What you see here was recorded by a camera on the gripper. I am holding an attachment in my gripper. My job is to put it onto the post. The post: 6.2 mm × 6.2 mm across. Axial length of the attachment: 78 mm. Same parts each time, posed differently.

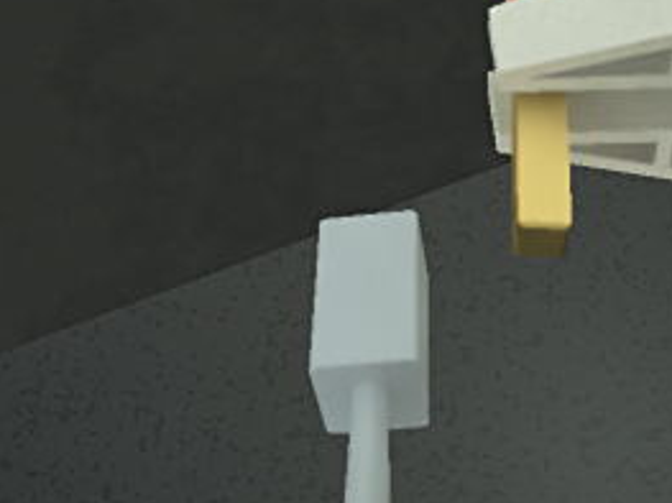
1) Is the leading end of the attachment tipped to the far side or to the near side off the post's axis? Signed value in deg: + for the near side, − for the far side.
-6
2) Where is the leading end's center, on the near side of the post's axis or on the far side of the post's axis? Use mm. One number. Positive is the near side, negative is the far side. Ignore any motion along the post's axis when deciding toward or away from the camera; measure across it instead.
-0.6
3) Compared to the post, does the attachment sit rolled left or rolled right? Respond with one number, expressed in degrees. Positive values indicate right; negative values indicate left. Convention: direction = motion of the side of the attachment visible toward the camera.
-10
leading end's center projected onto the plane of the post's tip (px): (375, 242)

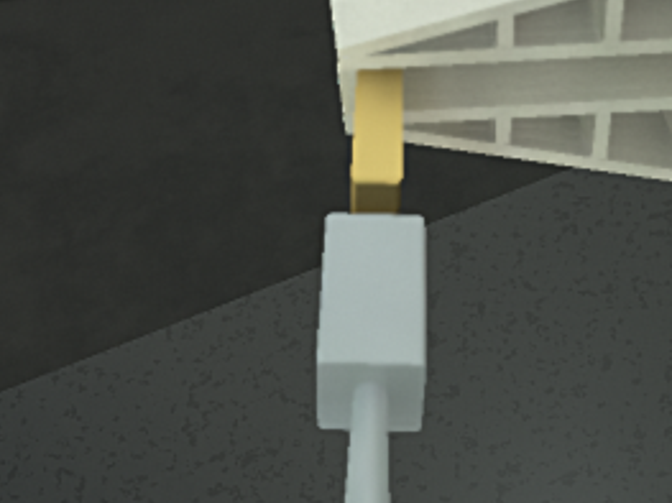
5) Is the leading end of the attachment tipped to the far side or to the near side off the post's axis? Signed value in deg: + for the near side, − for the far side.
0
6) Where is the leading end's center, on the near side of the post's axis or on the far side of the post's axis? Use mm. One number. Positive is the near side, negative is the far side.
0.0
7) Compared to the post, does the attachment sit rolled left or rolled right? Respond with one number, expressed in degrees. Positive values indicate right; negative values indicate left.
0
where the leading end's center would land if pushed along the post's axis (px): (376, 199)

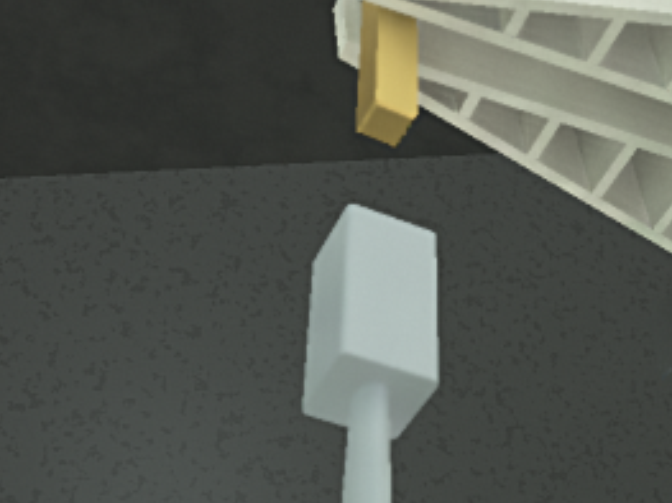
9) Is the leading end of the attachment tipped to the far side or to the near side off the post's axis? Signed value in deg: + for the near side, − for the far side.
0
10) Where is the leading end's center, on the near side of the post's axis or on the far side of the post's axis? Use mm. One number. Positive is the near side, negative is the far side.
+2.8
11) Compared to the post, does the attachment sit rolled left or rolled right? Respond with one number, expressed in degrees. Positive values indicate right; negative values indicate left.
-1
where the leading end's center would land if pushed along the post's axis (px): (378, 108)

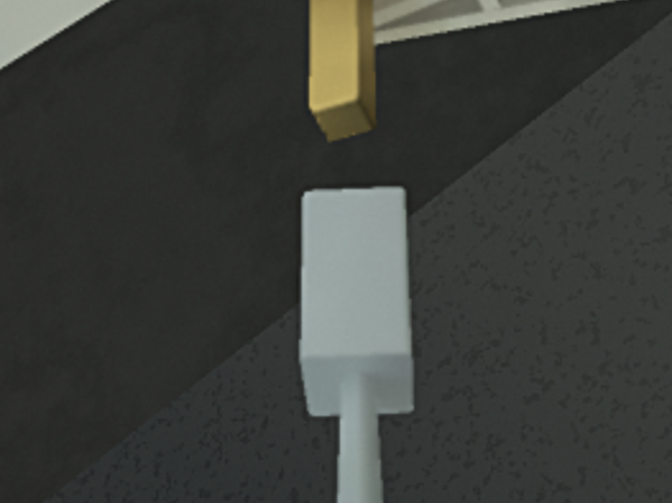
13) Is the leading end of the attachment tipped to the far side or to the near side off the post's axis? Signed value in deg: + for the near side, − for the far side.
0
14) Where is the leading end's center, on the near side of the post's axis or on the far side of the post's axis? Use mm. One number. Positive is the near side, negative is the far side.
-3.6
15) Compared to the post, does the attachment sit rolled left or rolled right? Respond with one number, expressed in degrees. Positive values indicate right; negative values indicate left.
+18
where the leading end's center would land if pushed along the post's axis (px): (355, 142)

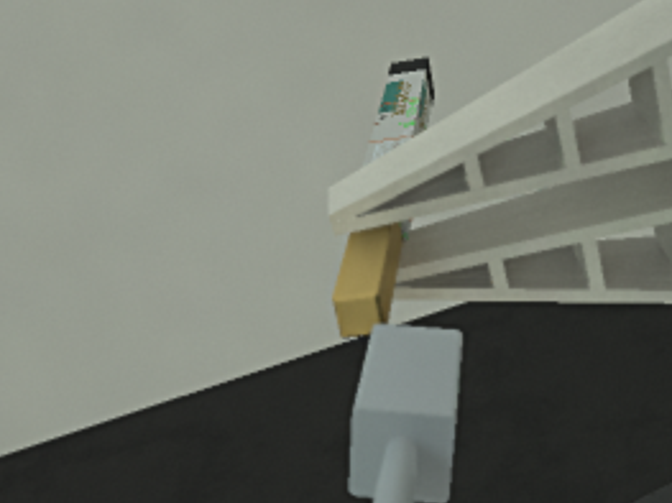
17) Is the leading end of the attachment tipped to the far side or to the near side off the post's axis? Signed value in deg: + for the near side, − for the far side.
-3
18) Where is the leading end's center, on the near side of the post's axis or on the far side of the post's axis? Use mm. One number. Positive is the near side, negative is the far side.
-2.4
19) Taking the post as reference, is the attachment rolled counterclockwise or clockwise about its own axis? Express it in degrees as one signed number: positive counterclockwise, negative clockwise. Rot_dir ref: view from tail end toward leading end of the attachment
-13
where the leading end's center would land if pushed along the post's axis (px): (418, 343)

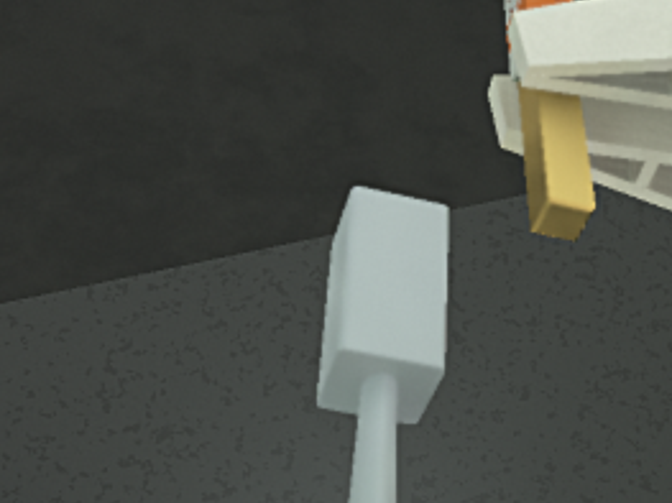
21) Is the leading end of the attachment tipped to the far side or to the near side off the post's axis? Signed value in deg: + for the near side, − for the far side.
+5
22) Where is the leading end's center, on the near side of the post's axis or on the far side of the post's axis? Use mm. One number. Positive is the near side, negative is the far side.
+9.1
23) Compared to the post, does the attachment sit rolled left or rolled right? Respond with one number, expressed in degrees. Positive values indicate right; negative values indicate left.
-1
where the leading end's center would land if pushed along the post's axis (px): (390, 177)

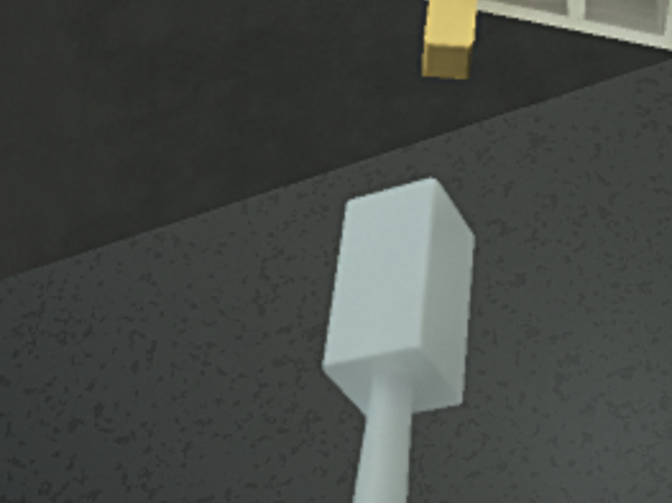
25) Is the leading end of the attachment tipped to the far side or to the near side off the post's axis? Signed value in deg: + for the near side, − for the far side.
+2
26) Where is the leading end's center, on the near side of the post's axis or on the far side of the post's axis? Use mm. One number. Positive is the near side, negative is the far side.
+0.2
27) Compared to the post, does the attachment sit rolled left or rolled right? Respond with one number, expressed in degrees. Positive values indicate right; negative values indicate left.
-28
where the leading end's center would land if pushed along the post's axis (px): (431, 58)

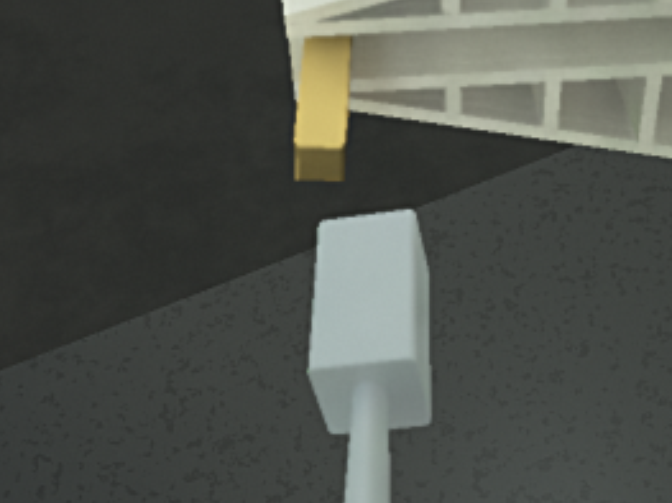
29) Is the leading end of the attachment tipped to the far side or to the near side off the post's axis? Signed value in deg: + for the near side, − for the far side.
0
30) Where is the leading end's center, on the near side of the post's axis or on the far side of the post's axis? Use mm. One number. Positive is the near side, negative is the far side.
-2.6
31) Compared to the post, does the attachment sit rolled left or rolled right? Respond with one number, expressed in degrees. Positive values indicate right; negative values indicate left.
-12
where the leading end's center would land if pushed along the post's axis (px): (376, 183)
